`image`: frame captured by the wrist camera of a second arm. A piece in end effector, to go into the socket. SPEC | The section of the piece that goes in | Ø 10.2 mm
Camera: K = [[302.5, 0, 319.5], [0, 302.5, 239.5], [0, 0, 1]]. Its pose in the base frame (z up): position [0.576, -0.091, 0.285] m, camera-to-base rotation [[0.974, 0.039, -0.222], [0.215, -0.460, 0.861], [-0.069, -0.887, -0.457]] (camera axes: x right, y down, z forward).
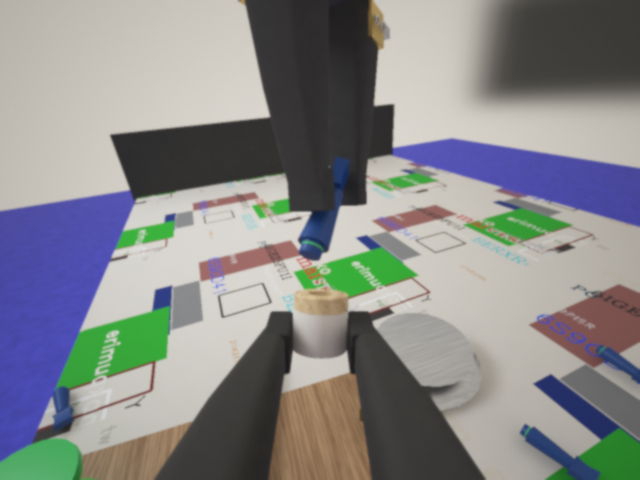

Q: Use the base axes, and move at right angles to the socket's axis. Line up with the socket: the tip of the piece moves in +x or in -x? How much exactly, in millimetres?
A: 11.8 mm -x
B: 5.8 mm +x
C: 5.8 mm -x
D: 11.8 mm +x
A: B
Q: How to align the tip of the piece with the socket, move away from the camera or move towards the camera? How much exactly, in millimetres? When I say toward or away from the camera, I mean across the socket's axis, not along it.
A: Unclear from this view: somewhere between 3.0 mm towards and 7.0 mm away. A closer look or another angle would help.
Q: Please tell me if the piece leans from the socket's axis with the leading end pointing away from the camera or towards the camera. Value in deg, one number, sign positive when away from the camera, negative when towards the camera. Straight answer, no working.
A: -26
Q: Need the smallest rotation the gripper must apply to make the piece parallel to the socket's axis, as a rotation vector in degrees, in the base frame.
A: [28, -10, 5]
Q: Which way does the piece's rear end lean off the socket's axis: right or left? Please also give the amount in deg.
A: 17° right
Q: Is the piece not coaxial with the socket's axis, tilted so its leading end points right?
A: no
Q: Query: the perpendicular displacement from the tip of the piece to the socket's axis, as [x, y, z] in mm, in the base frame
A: [5.8, 1.5, -0.8]
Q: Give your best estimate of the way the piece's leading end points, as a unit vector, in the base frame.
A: [-0.18, -0.82, -0.55]
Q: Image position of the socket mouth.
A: [321, 293]
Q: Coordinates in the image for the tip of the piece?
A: [309, 255]
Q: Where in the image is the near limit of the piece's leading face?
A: [310, 252]
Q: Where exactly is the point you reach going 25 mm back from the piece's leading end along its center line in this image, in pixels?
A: [326, 209]
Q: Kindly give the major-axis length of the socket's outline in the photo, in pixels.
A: 27
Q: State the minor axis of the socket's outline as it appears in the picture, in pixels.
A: 5
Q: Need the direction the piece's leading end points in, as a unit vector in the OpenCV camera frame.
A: [-0.32, 0.85, -0.41]
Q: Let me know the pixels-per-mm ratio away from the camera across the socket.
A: 0.4
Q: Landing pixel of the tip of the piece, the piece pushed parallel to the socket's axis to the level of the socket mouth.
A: [307, 293]
